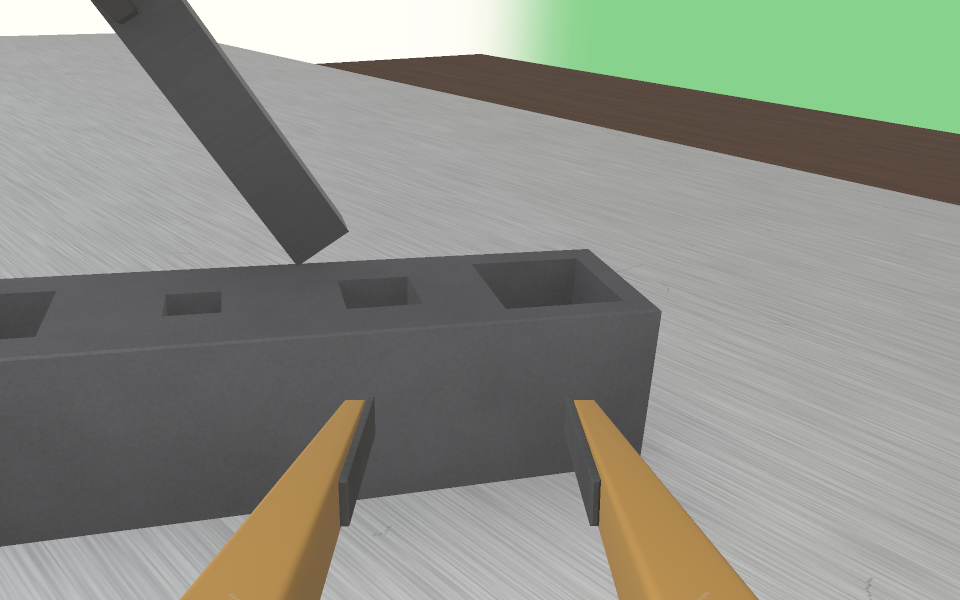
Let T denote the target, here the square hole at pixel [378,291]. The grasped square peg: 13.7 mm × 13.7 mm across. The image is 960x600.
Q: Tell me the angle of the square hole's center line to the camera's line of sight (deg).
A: 67.5 degrees
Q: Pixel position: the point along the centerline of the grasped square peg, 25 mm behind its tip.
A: (252, 149)
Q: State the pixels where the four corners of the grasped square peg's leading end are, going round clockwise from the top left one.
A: (293, 247), (341, 215), (348, 231), (297, 266)
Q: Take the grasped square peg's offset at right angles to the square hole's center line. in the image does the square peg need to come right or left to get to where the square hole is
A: right
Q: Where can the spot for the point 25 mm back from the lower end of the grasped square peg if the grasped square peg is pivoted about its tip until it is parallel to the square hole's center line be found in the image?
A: (317, 130)
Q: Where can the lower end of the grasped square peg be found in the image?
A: (320, 239)
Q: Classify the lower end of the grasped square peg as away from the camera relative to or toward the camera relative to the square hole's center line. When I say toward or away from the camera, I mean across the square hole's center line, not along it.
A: Away
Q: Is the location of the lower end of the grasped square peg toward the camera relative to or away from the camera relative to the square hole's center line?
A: Away
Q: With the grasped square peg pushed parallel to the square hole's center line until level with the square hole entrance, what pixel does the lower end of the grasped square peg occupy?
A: (320, 260)
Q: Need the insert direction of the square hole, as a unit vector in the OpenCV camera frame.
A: [-0.05, 0.92, 0.39]
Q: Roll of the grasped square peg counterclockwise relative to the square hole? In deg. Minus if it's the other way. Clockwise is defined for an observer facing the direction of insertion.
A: 0.0
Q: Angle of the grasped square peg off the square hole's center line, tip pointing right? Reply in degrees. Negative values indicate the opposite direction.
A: 33.3
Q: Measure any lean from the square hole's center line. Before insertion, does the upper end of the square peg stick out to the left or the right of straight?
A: left
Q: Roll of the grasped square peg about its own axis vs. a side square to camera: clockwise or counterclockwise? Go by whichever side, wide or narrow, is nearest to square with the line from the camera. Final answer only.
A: Clockwise
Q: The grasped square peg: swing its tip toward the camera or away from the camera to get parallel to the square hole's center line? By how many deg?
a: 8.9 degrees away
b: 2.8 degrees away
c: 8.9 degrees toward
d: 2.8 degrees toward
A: d
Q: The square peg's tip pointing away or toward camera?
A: away
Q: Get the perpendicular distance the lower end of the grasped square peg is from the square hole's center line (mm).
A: 22.9 mm
